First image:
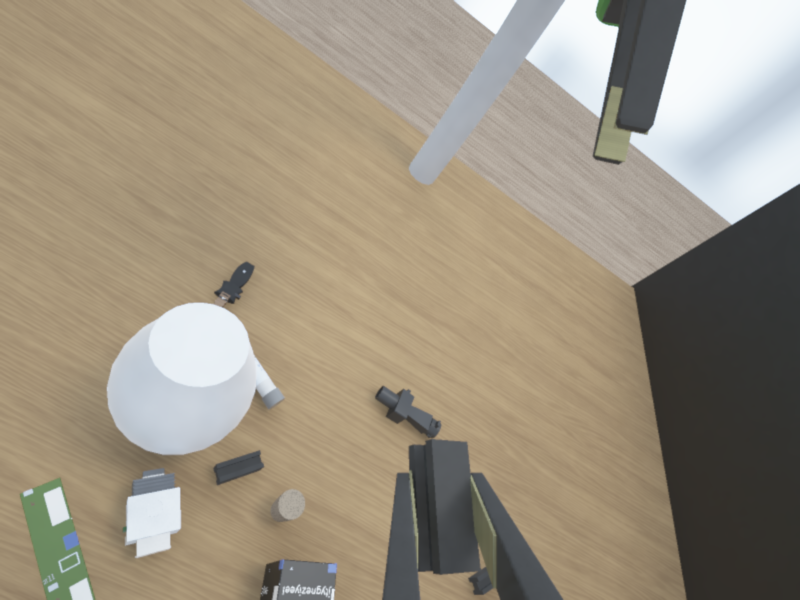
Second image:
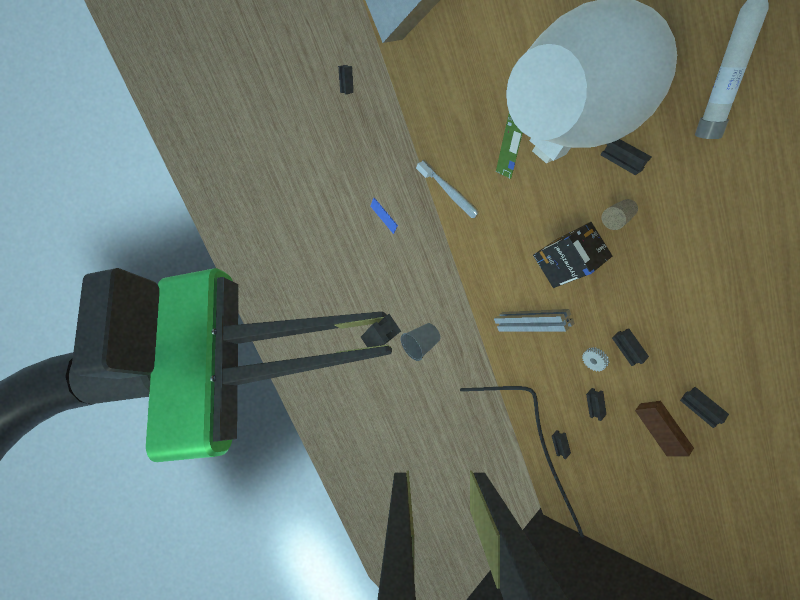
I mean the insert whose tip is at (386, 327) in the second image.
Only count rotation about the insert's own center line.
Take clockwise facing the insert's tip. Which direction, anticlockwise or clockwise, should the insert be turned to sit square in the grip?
clockwise
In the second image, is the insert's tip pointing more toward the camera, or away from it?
toward
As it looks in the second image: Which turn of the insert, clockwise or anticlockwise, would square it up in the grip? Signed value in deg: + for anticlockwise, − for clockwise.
-30
